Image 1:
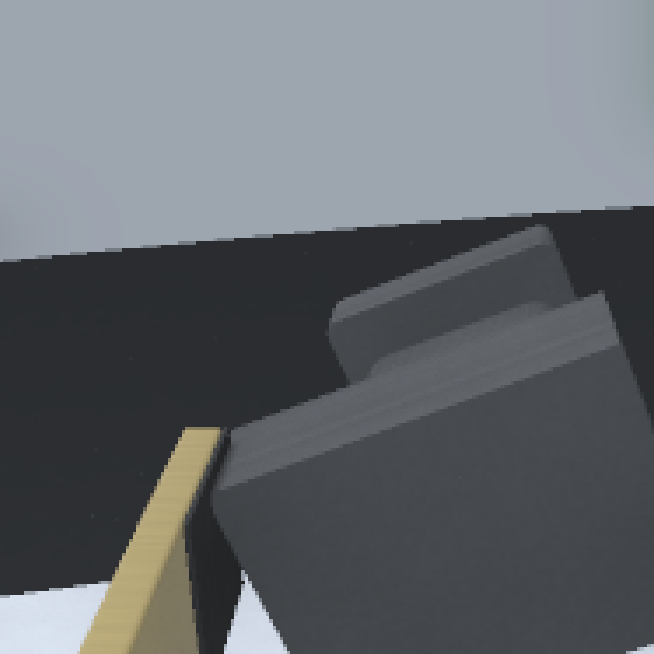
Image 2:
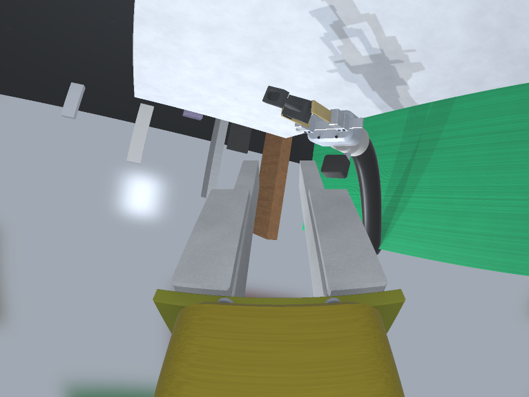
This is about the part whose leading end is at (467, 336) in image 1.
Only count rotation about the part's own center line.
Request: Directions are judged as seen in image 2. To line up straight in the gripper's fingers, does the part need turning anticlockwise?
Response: yes
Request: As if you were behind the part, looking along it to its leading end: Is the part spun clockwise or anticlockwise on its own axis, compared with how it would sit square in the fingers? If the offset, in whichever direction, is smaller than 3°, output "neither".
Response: anticlockwise
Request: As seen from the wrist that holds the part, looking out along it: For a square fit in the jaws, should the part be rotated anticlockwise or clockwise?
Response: clockwise
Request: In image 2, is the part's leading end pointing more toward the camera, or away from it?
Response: toward
